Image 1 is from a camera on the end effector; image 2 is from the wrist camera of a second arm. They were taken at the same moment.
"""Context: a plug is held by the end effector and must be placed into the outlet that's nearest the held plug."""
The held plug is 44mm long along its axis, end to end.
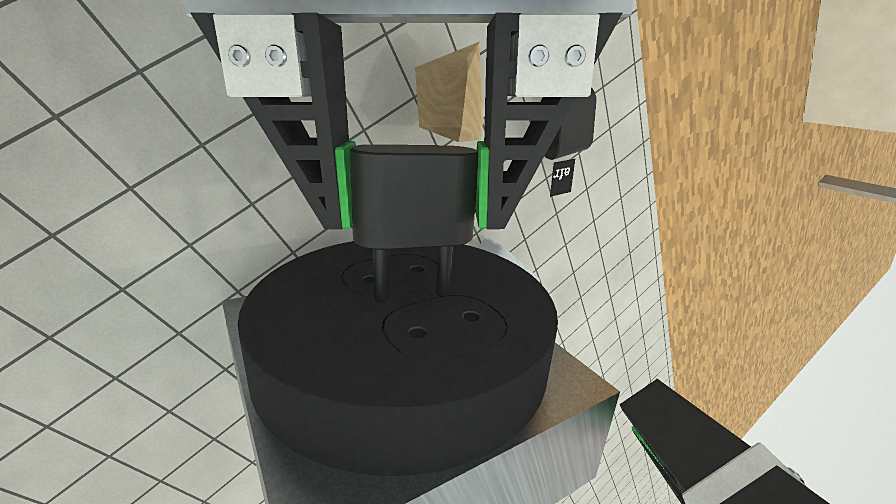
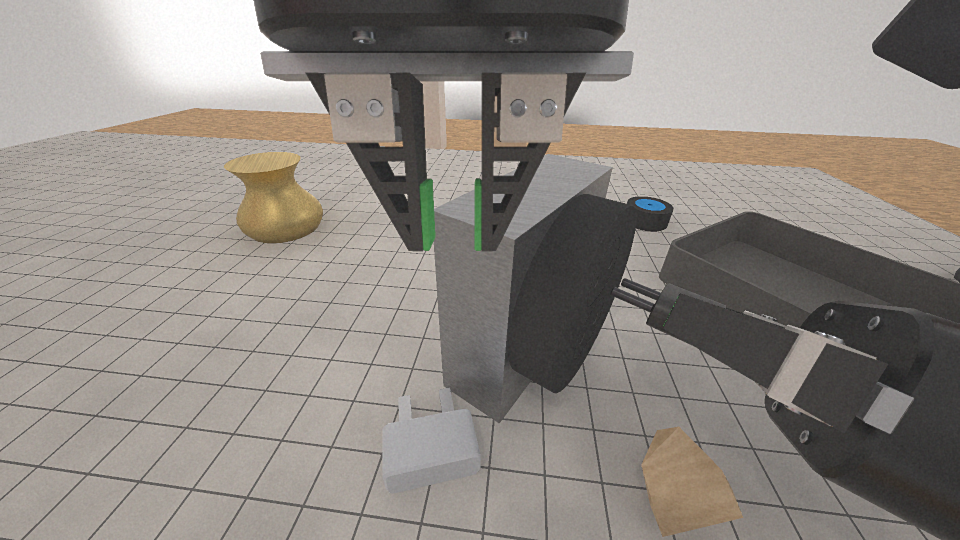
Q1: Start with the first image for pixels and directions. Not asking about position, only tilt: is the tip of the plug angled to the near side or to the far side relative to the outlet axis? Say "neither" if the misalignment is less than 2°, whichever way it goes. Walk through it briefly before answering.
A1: Tip at (412, 296)
30 mm back along its center line: (415, 200)
If it were straight, that would be at (414, 202)
The difference has a component of 1.6 px to the far side
At about 1.12 px/mm, that's 1.6 / 1.12 = 1.4 mm
Its back end leans asin(1.4 / 30) = 3° that way, so its tip points to the near side
Answer: Near side

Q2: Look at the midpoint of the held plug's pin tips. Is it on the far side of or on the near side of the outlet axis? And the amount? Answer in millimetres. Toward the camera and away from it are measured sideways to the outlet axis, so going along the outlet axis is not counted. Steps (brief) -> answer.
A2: The first image: tip at (412, 296), outlet at (445, 323)
The second image: tip at (617, 285), outlet at (604, 272)
Let g be the gap along the axis, d the offset away from the first image's camera, and s the offset to the right in the first image
s ≈ -10.2 mm
In the first image it looks 7.5 mm out along the axis: 0.83 g + 0.56 d + 0.03 s = 7.5
In the second image it looks 4.2 mm across the axis (down is positive): 1.0 d + 0.04 s = 4.2
Solving: g = 6.3 mm, d = 4.6 mm
Answer: Far side, 4.6 mm

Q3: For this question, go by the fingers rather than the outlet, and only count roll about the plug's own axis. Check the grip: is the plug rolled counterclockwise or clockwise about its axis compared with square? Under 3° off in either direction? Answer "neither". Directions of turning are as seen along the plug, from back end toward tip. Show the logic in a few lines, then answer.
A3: Across its tip, its midline runs from (374, 299) to (449, 293)
Square in the fingers, that would run from (374, 294) to (450, 298)
So it's rolled about 16° counterclockwise
Answer: Counterclockwise

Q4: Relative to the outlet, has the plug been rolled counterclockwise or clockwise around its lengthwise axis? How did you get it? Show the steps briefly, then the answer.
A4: Across its tip, its midline runs from (374, 299) to (449, 293)
Matched to the outlet, that would run from (377, 304) to (445, 289)
So it's rolled about 16° clockwise
Answer: Clockwise
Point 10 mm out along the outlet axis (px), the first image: (447, 295)
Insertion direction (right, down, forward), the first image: [-0.05, 0.91, 0.41]
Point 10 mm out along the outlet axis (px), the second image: (625, 279)
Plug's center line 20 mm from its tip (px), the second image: (659, 303)
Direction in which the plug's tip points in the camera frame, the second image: [-0.79, -0.39, 0.48]
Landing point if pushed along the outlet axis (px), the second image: (604, 281)
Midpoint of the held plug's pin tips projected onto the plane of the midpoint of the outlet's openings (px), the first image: (412, 314)

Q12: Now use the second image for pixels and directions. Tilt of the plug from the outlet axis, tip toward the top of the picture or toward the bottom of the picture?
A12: Up

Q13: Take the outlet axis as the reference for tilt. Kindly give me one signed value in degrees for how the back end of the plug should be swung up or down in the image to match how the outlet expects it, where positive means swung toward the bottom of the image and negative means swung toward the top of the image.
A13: -3°
